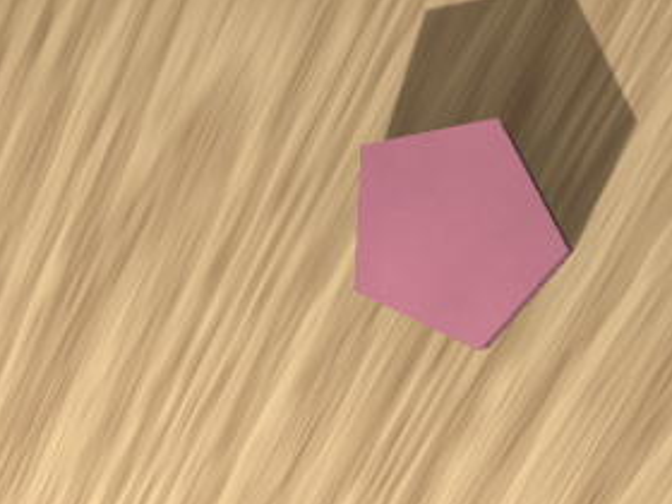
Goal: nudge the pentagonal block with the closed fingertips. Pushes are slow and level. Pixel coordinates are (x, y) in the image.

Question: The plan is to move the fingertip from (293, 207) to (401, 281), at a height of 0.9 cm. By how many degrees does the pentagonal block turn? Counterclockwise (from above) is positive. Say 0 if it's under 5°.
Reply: 26
